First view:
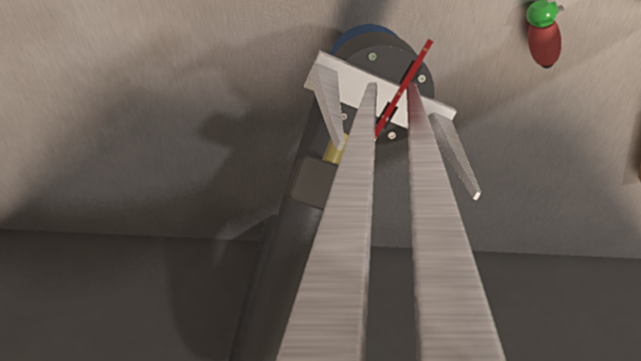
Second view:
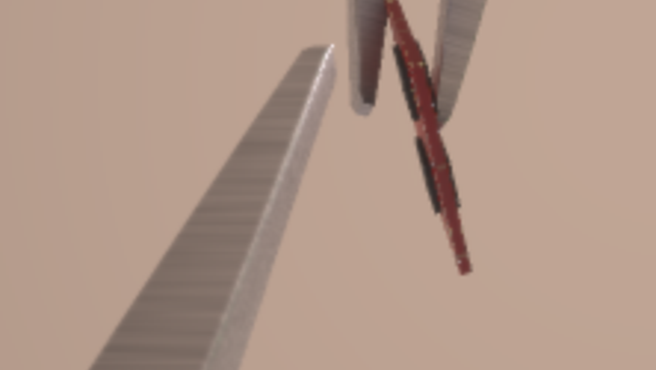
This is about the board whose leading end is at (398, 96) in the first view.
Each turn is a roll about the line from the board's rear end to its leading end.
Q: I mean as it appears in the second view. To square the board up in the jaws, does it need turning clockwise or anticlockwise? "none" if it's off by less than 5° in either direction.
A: Clockwise
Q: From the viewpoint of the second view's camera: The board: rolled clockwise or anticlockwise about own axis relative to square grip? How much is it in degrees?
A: Anticlockwise, 31°
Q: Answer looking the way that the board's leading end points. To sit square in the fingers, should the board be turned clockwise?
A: No
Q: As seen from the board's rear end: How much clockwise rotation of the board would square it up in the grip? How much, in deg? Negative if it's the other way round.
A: -31
